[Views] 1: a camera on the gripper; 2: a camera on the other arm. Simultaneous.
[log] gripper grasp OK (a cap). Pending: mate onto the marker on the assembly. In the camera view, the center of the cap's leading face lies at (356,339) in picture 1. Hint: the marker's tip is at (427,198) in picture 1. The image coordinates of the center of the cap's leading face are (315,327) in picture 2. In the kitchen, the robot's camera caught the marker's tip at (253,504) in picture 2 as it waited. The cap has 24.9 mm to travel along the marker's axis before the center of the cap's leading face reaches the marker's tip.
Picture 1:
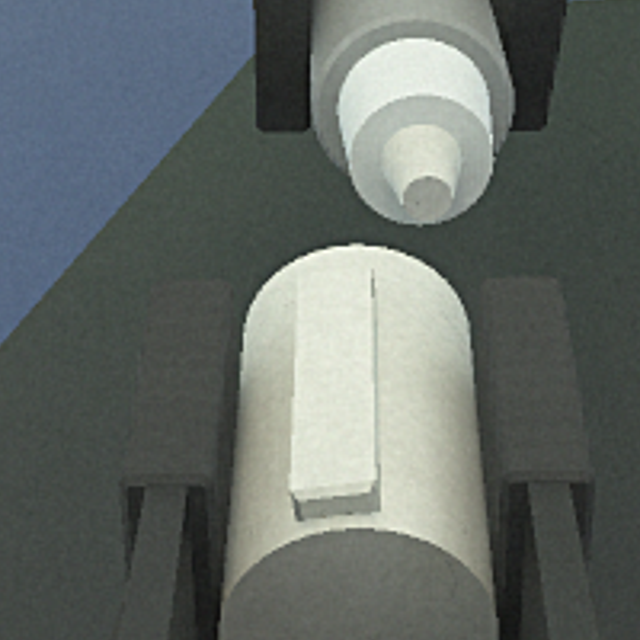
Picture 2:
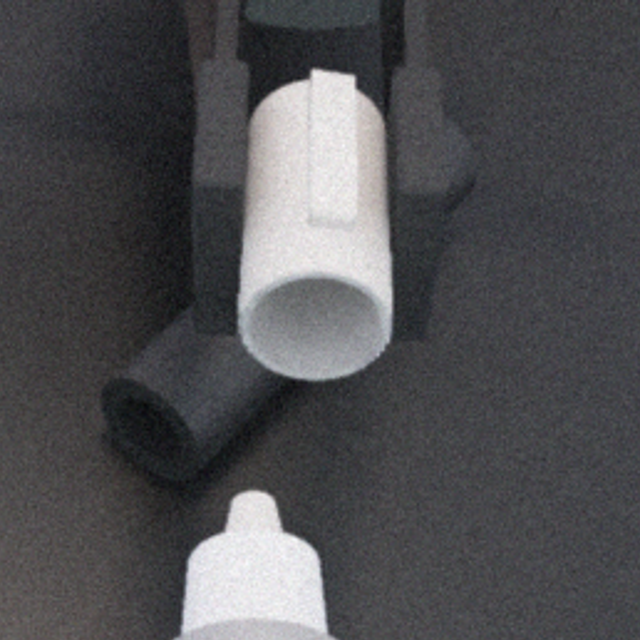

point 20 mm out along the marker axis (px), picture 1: (444,309)
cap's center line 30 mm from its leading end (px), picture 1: (358,596)
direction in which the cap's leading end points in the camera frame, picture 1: [-0.02, -0.50, 0.87]
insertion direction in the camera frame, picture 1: [-0.06, -0.45, 0.89]
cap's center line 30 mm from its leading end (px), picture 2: (316,159)
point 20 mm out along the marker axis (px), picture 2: (252,360)
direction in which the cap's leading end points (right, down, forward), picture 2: [-0.02, 0.82, -0.58]
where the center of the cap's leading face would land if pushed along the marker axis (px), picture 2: (321,503)
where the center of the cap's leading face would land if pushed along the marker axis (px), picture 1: (346,198)

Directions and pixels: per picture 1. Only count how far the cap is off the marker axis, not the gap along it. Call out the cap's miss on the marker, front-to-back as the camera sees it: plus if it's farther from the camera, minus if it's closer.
-1 mm

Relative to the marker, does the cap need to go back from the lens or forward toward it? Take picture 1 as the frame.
Back from the lens, 1 mm.

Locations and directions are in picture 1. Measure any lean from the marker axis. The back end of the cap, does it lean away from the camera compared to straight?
Yes

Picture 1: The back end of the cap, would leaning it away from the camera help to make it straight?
No

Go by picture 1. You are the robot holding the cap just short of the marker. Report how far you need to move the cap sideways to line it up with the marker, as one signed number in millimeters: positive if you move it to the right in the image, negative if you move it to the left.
+7 mm

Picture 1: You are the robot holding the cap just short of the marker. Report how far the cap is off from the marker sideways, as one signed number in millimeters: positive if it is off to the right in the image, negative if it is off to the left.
-7 mm

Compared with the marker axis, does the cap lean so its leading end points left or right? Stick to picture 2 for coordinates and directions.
left

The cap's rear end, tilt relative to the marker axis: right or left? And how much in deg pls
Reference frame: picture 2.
right, 1.8°
